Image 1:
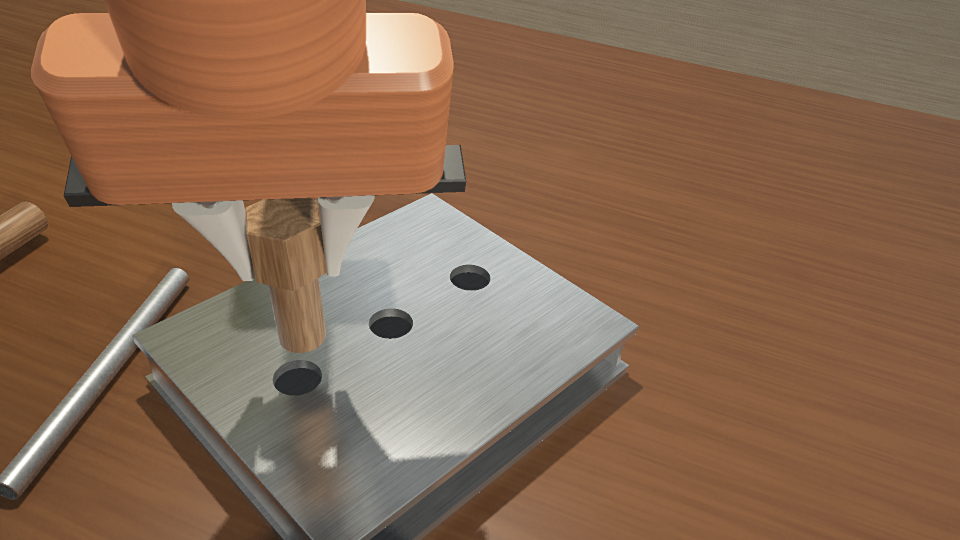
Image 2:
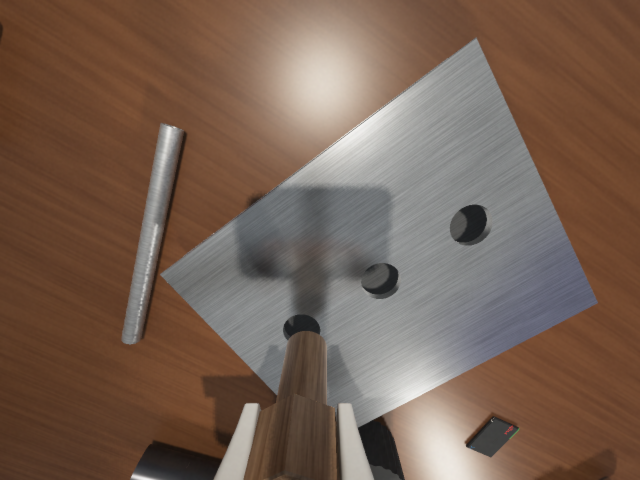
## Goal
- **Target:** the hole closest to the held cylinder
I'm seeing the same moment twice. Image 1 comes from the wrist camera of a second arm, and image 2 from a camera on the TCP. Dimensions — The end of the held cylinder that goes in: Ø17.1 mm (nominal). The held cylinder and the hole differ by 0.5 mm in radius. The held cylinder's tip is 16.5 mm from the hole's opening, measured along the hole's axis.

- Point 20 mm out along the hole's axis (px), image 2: (298, 359)
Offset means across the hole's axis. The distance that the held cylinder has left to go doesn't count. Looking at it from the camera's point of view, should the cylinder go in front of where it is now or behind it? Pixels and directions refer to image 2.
behind
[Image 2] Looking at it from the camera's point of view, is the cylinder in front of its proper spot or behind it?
front
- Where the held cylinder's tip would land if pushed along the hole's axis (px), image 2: (308, 323)
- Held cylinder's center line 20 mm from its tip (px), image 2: (303, 383)
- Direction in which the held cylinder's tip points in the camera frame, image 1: [-0.04, 0.74, 0.67]
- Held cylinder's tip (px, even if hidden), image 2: (306, 345)
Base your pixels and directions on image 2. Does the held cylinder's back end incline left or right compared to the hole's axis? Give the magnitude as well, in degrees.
Left, 1.1°
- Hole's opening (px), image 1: (297, 377)
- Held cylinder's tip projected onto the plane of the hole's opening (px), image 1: (306, 369)
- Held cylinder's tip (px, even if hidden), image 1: (302, 337)
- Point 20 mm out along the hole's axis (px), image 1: (292, 339)
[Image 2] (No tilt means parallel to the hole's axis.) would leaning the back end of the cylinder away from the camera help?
no
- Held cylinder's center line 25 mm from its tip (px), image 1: (294, 288)
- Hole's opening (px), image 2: (301, 330)
